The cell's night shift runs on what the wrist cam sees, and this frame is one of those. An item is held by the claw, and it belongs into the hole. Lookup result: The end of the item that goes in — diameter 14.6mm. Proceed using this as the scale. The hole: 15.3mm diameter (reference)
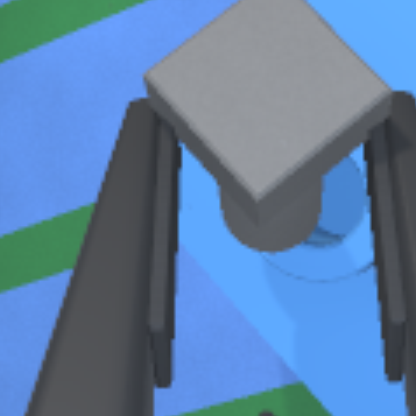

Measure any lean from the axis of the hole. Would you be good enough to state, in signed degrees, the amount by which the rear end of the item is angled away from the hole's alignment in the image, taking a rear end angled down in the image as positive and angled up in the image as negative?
-17.8°
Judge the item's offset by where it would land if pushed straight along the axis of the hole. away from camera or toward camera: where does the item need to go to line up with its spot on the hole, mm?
toward camera, 4.0 mm
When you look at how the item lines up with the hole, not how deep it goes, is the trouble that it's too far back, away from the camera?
Yes
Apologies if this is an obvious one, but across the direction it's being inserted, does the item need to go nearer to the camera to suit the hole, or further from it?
nearer
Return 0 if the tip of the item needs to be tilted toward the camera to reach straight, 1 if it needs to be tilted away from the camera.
0
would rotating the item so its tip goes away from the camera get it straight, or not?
no
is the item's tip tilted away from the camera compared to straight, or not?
yes
